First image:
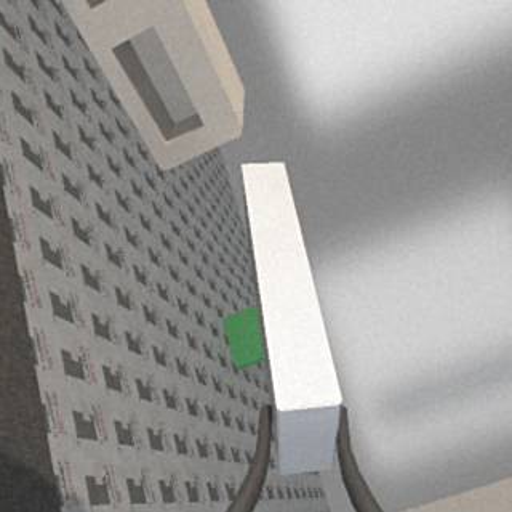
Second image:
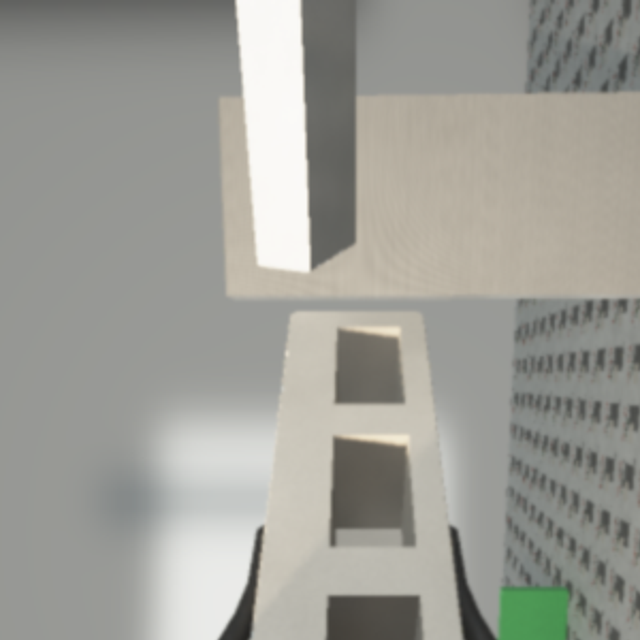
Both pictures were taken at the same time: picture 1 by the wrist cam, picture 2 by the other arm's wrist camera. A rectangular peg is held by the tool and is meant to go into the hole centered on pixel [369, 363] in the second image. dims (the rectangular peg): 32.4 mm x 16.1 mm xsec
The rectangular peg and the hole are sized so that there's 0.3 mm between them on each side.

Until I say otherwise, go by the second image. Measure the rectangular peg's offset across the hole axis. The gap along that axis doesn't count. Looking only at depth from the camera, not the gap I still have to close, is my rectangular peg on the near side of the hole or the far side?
It's on the far side.
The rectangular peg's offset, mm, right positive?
-15 mm
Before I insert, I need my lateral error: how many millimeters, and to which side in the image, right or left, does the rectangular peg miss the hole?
15 mm, left
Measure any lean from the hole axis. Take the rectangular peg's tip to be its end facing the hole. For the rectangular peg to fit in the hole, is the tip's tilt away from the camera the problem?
No
